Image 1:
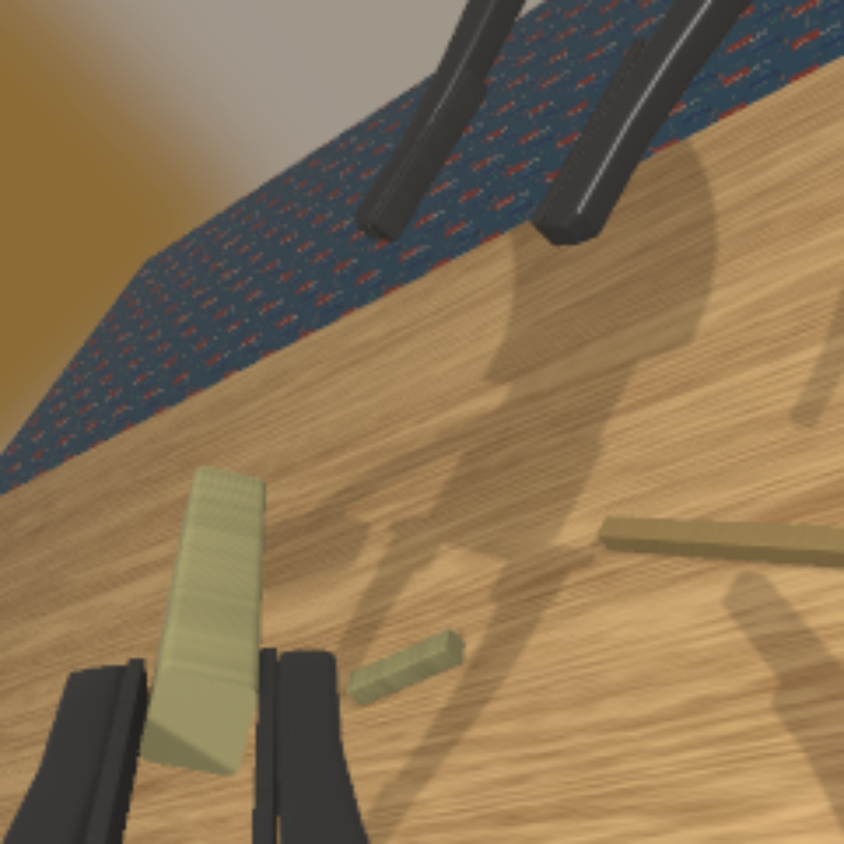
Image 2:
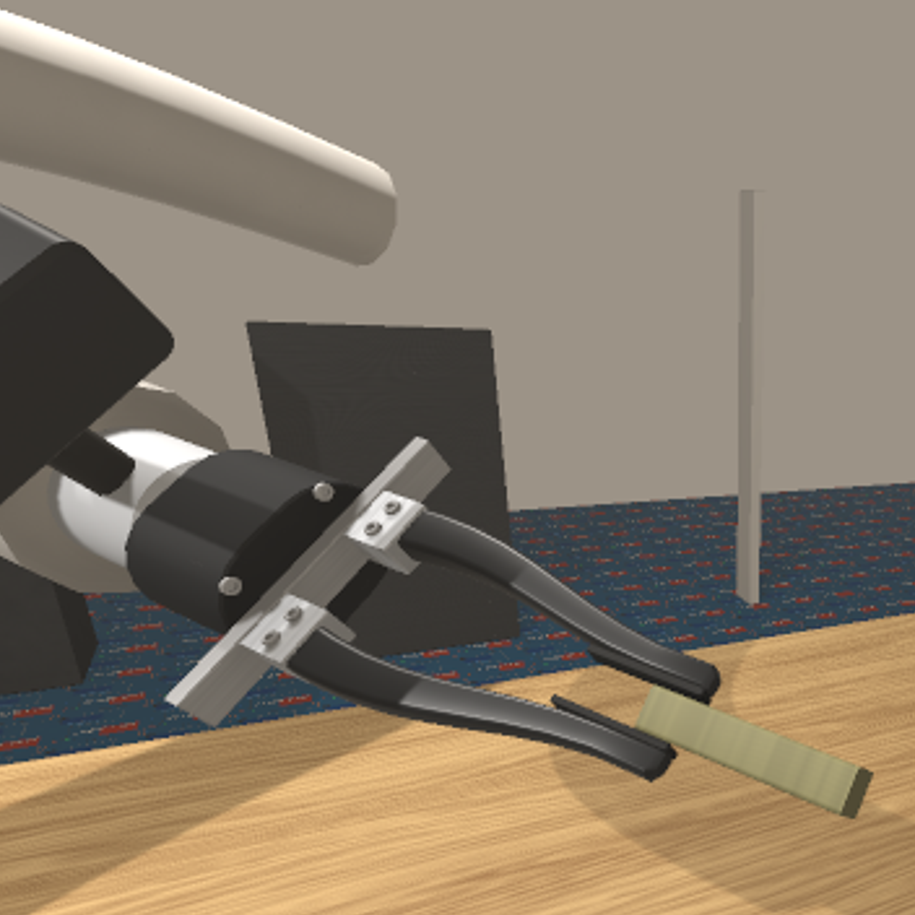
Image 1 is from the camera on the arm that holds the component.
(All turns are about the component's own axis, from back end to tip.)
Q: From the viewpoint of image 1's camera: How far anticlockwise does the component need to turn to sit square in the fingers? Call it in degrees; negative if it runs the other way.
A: +18
